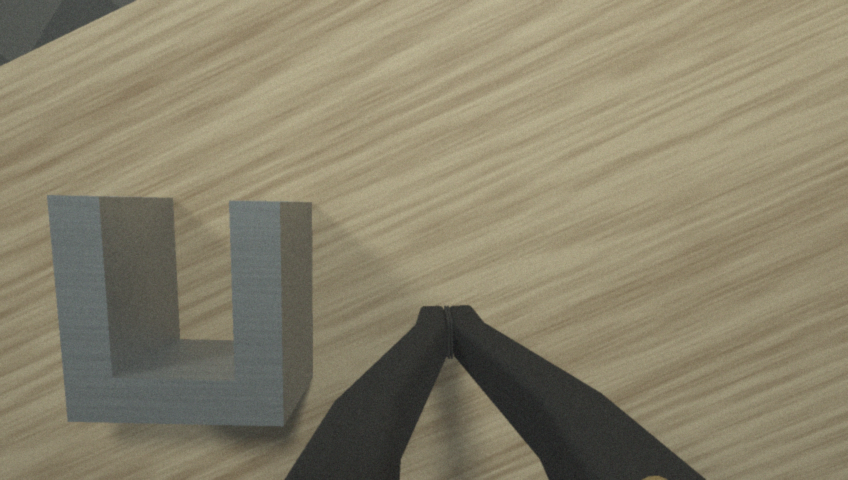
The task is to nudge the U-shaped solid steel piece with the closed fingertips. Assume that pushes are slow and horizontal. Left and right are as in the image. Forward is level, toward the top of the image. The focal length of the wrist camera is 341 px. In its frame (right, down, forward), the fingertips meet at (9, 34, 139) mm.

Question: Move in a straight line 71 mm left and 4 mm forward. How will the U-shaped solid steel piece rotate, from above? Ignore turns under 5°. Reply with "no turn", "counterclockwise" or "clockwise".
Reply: no turn

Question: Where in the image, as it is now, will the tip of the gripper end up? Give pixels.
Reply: (270, 314)
